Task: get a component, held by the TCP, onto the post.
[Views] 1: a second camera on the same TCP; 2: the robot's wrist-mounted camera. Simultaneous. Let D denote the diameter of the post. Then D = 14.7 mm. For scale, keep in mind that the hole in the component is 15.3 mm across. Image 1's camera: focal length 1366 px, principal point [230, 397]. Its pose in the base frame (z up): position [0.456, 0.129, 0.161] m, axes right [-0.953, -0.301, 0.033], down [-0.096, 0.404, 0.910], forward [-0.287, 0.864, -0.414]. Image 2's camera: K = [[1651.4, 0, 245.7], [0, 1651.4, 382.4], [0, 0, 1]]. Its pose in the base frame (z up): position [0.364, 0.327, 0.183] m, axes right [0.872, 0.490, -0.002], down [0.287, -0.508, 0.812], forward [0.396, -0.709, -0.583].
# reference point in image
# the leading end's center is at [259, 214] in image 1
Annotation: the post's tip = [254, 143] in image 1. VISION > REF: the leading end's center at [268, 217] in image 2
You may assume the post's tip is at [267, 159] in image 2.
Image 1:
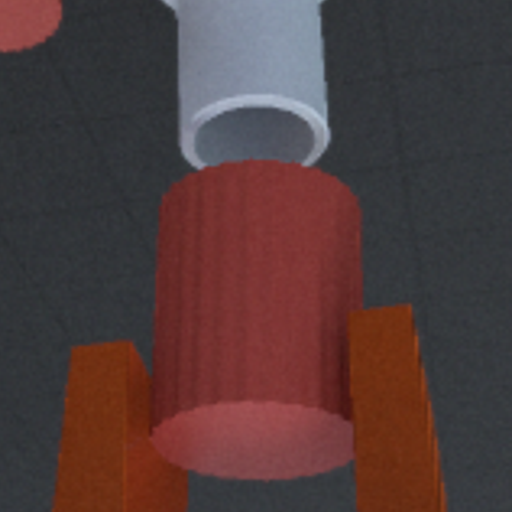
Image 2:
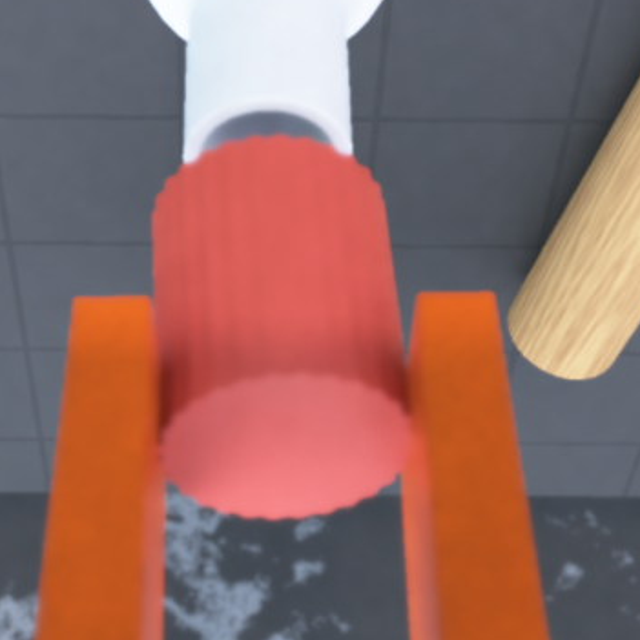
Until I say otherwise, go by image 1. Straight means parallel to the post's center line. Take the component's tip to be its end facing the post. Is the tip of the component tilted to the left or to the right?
The tip is tilted to the right.

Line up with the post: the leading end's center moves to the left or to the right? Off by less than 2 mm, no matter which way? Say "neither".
neither

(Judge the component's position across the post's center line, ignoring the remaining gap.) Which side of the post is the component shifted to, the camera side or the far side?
The far side, 1.0 mm.

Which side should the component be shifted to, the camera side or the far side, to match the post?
The camera side, 1.0 mm.
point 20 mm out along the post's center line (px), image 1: [263, 323]
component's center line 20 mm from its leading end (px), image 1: [257, 405]
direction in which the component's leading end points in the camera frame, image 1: [0.02, -0.92, 0.39]
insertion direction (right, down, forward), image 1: [-0.03, -0.91, 0.41]
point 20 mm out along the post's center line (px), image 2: [269, 342]
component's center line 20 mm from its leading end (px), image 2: [283, 410]
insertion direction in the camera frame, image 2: [0.00, -0.81, 0.58]
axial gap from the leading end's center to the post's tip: 7.6 mm
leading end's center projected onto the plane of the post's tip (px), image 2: [267, 151]
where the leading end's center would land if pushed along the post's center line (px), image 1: [256, 148]

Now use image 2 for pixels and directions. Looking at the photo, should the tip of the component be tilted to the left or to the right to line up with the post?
To the right.
